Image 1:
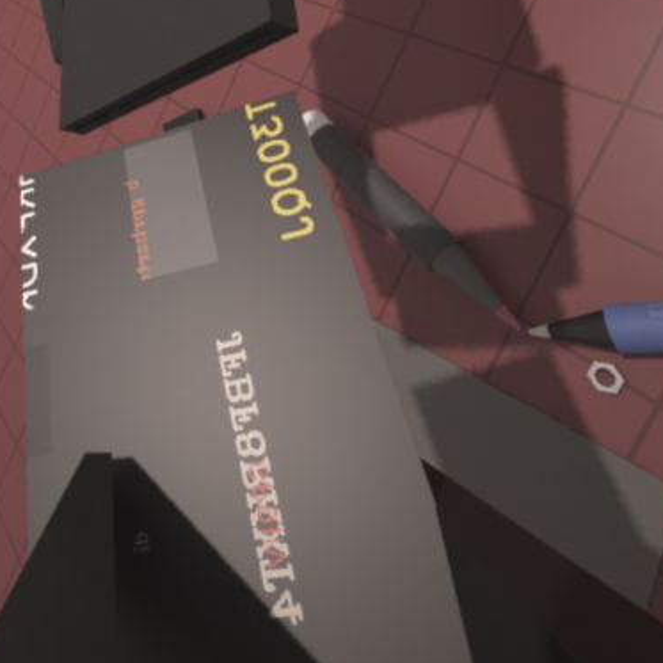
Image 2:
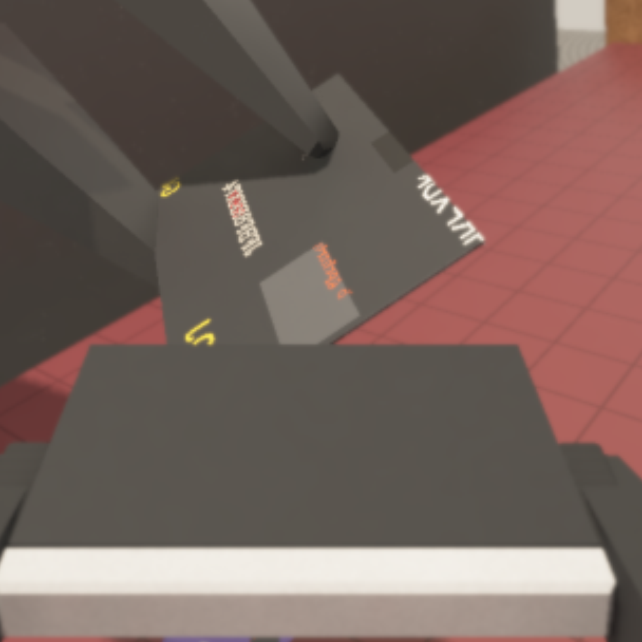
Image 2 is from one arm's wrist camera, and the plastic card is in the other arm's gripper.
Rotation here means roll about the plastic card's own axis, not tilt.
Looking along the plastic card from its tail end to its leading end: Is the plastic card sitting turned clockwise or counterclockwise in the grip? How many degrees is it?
Counterclockwise, 25 deg
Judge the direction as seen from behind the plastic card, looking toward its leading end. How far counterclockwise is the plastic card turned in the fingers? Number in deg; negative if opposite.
25
